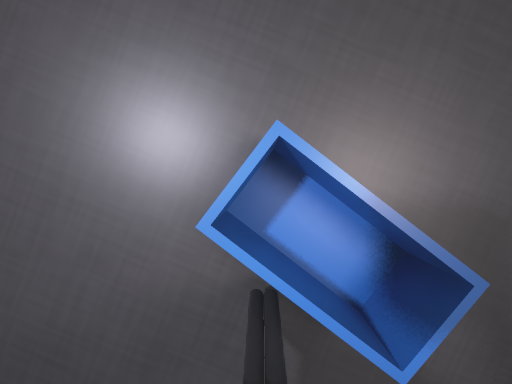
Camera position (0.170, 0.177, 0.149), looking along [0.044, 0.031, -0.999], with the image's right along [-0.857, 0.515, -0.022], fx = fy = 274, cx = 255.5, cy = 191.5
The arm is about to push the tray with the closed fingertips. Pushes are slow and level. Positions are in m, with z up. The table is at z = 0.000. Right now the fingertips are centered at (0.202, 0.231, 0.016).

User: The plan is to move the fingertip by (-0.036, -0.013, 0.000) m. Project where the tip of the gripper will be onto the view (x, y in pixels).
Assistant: (313, 247)

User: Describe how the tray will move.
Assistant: It slides along with almost no turn.
